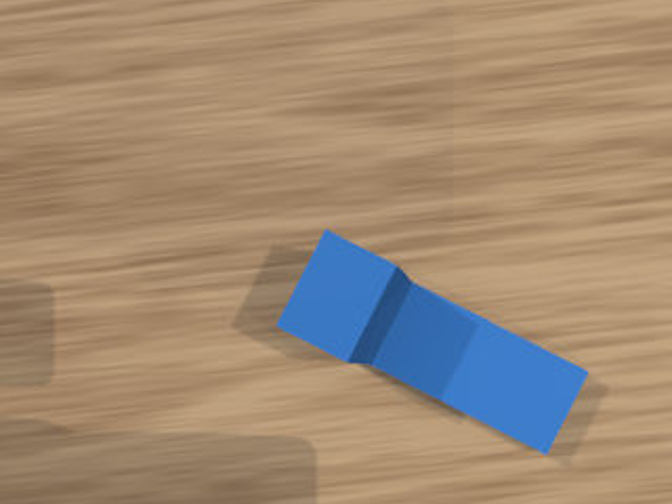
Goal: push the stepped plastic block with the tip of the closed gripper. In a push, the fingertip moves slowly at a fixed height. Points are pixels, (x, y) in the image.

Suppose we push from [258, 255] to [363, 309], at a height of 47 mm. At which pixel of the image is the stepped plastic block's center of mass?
[411, 333]

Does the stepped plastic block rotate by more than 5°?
No.
